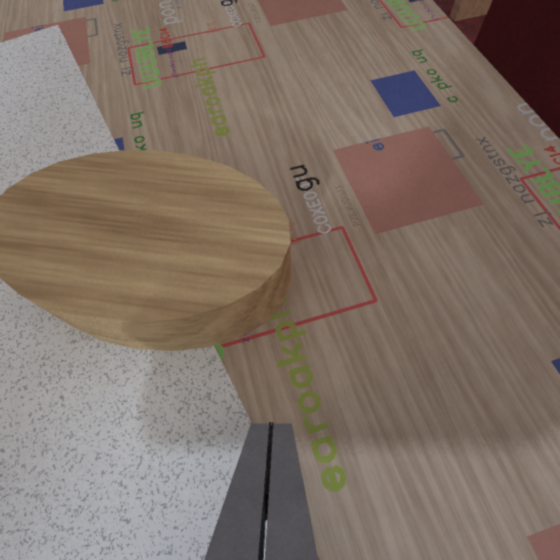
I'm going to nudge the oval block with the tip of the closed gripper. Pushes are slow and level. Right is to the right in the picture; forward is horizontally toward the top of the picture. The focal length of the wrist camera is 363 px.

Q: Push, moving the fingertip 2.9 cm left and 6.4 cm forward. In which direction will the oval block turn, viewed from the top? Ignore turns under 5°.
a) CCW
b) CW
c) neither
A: a

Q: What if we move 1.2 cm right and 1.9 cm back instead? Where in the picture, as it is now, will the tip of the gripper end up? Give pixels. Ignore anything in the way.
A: [307, 495]
